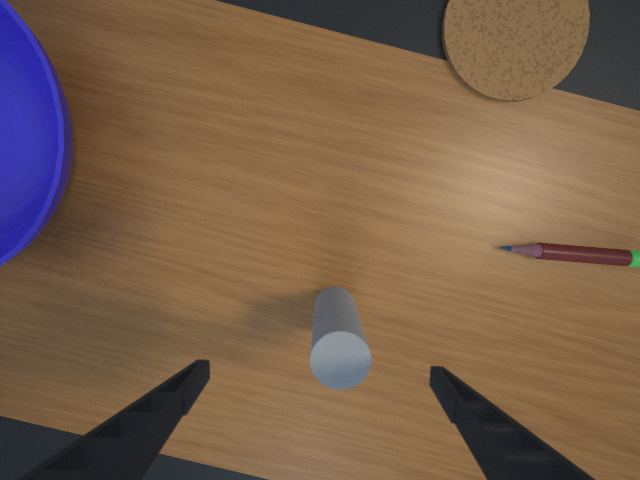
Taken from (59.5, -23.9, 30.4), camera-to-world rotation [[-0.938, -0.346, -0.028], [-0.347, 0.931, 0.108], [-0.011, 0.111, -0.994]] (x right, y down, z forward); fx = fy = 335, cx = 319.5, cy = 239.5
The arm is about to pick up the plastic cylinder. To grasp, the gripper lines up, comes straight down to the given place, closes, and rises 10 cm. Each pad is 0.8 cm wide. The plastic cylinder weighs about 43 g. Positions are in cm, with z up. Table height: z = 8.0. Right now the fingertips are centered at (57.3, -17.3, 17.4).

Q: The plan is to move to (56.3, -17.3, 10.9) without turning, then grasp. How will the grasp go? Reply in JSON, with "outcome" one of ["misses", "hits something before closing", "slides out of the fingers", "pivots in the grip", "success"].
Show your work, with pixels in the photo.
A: Open fingertips: (260, 322) and (410, 326)
Their height above the table: 2.9 cm
Way in: clear.
The fingers overlap it by 5.1 cm from their tips.
Width at the pads: 2.6 cm
Once gripped, the pads press on it head-on.
Weight: about 43 g
Center of mass: (337, 327), 0.2 cm horizontally from the middle of where it's gripped
The pads can hold that.
Answer: {"outcome": "success"}

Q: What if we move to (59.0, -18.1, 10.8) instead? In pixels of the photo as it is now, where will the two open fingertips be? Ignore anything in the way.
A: (223, 294) and (372, 298)

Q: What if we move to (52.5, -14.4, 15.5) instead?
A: (298, 436) and (485, 442)

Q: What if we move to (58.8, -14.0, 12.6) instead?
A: (194, 370) and (354, 375)

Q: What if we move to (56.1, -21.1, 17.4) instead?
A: (268, 296) and (494, 302)
